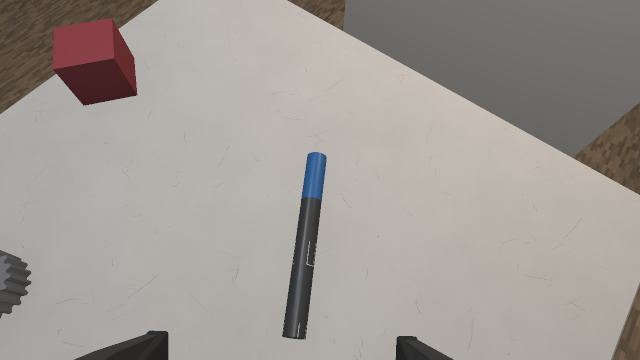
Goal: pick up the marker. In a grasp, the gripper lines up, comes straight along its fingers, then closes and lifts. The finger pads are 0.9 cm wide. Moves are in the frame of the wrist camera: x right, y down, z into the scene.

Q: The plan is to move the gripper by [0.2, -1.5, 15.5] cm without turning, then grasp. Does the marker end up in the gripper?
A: Yes.
